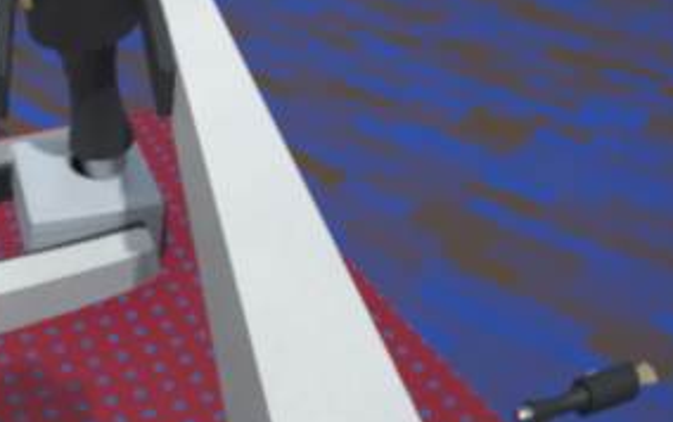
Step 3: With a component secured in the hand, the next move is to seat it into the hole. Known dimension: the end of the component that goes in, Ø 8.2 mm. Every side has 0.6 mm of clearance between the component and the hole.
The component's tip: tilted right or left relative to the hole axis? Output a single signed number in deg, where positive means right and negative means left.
8
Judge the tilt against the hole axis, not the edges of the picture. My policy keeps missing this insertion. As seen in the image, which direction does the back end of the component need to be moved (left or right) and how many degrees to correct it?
Right, 8 degrees
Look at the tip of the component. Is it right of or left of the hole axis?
right
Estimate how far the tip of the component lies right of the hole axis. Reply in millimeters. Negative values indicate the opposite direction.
1.8
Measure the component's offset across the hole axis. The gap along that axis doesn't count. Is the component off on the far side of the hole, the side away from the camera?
No
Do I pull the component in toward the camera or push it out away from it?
Push it out away from the camera, 1.3 mm.
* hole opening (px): (95, 162)
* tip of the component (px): (105, 164)
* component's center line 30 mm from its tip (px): (84, 25)
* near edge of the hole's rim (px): (94, 178)
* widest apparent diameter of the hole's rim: 51 px
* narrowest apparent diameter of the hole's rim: 32 px
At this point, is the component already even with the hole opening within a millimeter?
yes
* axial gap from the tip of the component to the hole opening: 0.7 mm
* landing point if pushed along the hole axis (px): (105, 166)
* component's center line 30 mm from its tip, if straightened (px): (108, 25)
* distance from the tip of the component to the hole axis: 2.2 mm
